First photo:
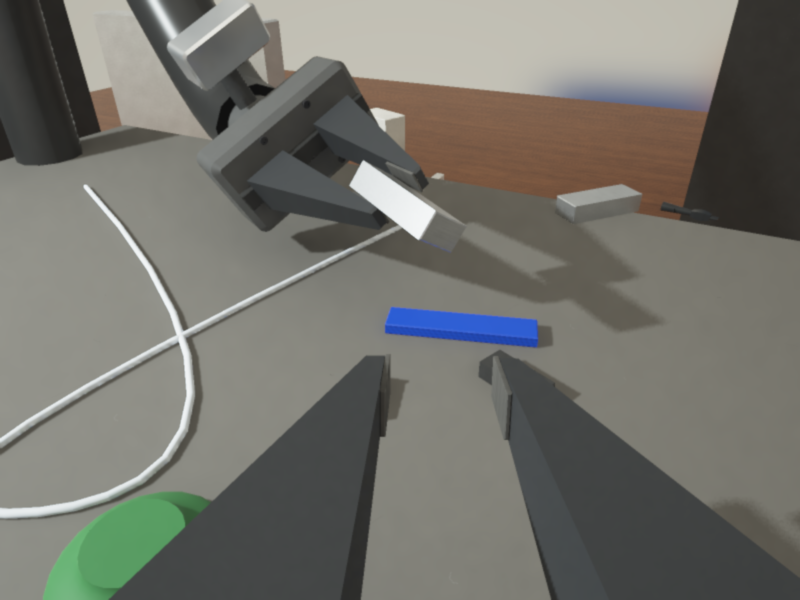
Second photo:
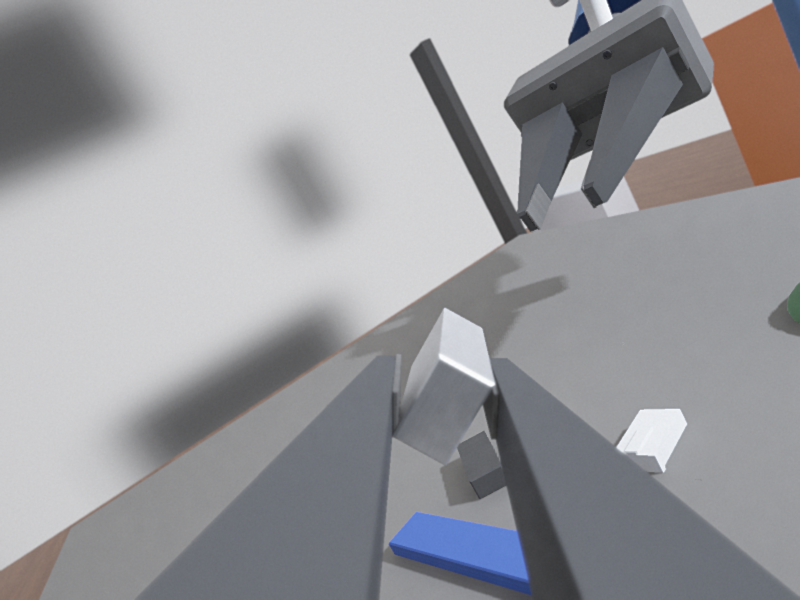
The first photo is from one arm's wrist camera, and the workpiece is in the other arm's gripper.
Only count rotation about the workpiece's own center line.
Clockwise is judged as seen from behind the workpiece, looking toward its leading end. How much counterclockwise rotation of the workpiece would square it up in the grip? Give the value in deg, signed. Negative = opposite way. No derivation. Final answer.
27.4
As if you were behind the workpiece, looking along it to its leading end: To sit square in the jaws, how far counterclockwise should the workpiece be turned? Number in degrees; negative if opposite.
27.4
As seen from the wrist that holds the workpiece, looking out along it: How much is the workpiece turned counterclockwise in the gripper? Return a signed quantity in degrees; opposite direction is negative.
-27.4
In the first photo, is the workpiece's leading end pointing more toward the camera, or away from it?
toward
